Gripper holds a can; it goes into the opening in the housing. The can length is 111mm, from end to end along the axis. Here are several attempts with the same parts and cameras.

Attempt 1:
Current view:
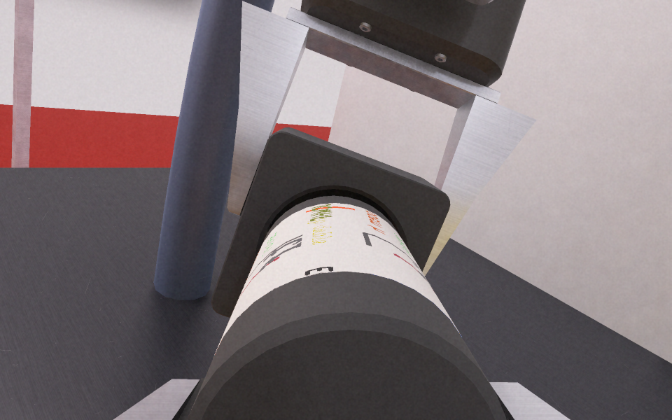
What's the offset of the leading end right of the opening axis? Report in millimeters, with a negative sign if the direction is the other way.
-0.2
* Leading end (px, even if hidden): [332, 267]
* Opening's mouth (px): [332, 261]
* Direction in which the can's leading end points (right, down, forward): [-0.03, -0.20, 0.98]

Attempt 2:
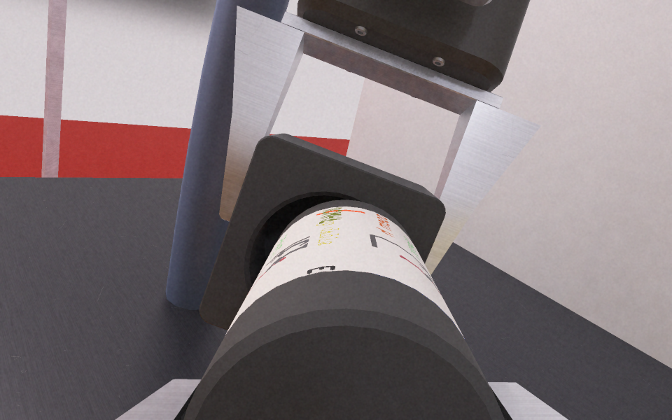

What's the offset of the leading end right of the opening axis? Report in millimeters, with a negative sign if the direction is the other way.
+8.0
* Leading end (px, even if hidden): [344, 271]
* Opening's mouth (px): [323, 270]
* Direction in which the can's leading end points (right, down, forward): [0.02, -0.18, 0.98]

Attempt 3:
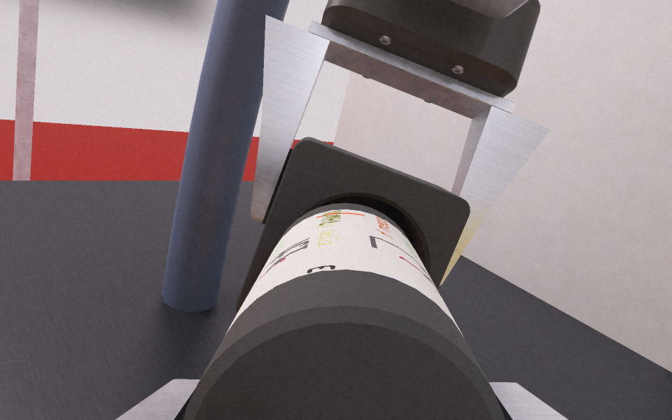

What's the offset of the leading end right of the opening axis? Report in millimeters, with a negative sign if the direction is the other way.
-4.9
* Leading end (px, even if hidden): [344, 274]
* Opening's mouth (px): [355, 267]
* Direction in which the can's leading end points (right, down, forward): [0.02, -0.16, 0.99]

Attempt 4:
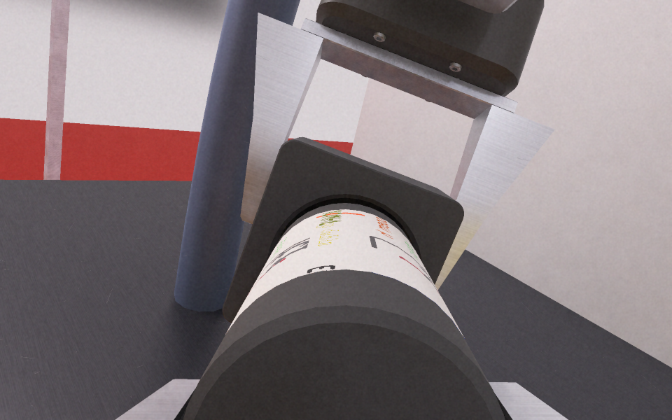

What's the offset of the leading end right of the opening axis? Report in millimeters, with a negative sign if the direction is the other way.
0.0
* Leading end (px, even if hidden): [344, 274]
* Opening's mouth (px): [344, 271]
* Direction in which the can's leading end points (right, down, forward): [0.02, -0.16, 0.99]

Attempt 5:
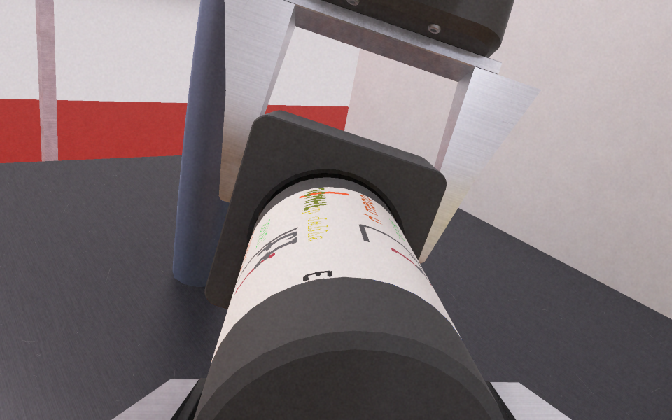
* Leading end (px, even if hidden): [325, 248]
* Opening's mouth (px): [326, 247]
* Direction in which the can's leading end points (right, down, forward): [-0.05, -0.28, 0.96]
